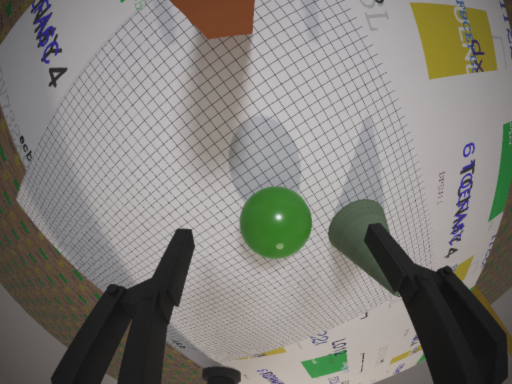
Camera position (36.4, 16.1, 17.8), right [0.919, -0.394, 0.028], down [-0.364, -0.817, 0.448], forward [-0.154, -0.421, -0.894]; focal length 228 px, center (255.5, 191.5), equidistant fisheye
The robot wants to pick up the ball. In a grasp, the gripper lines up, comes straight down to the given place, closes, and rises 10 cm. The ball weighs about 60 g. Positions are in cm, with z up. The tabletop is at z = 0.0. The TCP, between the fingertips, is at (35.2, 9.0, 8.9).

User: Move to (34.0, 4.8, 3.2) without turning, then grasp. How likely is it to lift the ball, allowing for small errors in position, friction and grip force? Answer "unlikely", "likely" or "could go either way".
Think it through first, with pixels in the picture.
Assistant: Open fingertips: (222, 236) and (331, 233)
Their height above the table: 3.2 cm
Way in: clear.
The fingers overlap it by 2.5 cm from their tips.
Width at the pads: 5.5 cm
Once gripped, the pads press on it about 20° from head-on.
Weight: about 60 g
Center of mass: (275, 222), 1.1 cm horizontally from the middle of where it's gripped
The pads can hold that.
Answer: likely
